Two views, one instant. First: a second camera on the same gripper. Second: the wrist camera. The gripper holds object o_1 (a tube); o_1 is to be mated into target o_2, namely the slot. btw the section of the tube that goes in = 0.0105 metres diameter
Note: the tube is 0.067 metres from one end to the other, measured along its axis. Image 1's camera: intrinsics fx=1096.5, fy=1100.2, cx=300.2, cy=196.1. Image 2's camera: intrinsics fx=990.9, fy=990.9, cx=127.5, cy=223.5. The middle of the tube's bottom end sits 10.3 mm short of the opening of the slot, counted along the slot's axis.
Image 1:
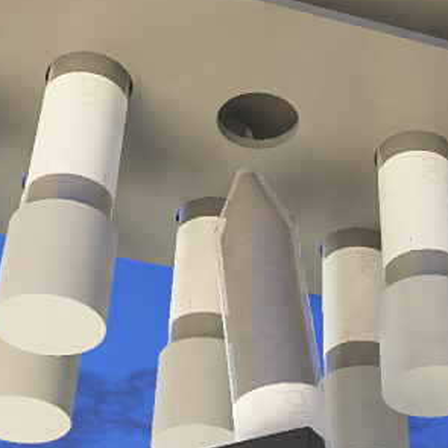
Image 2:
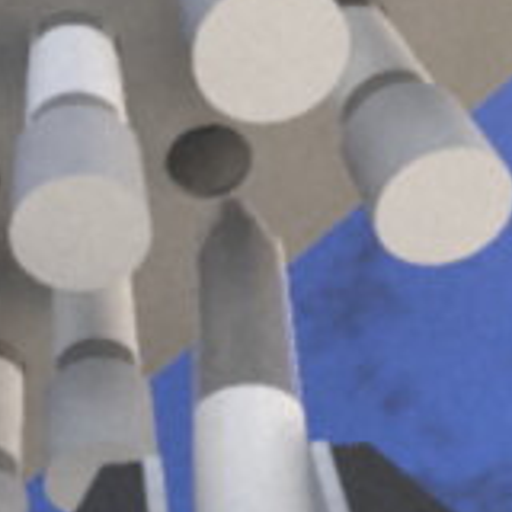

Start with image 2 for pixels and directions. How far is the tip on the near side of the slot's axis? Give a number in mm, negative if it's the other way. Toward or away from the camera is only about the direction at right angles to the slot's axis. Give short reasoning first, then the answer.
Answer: Image 2: tip at x=232, y=201, slot at x=208, y=162
Image 1: tip at x=246, y=173, slot at x=257, y=121
Let g be the gap along the axis, d the offset away from image 2's camera, and s the offset to the right in image 2
s ≈ 1.7 mm
In image 2 it looks 5.3 mm out along the axis: 0.53 g + 0.85 d - 0.01 s = 5.3
In image 1 it looks 6.7 mm out along the axis: 0.73 g - 0.46 d - 0.5 s = 6.7
Solving: g = 10.3 mm, d = -0.1 mm
So: 0.1

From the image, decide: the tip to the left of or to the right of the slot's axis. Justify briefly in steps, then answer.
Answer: Tip at x=232, y=201, slot at x=208, y=162
Gap along the axis ≈ 10.3 mm
Pushed straight in, it lands at x=220, y=157
Its miss has a component of 12.9 px right
Scale that way ≈ 7.72 px/mm
Offset = 12.9 / 7.72 = 1.7 mm
So: right

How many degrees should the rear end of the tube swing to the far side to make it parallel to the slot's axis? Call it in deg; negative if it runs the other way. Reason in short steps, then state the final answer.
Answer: Tip at x=232, y=201
30 mm back along its center line: x=246, y=395
If it were straight, that would be at x=279, y=371
The difference has a component of 17.3 px to the far side
At about 7.34 px/mm, that's 17.3 / 7.34 = 2.4 mm
Its rear end leans asin(2.4 / 30) = 5° that way, so its tip points to the near side
So: -5
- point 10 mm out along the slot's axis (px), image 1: x=256, y=177
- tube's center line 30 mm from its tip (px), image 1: x=275, y=379
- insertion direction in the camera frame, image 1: [0.00, -0.78, 0.63]
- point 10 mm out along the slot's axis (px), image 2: x=219, y=204
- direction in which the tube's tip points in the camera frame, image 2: [0.04, -0.66, 0.75]
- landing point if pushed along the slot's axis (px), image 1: x=249, y=115

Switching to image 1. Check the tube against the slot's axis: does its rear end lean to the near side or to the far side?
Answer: far side

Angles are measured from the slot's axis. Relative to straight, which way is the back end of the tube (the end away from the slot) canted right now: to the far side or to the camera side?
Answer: Far side
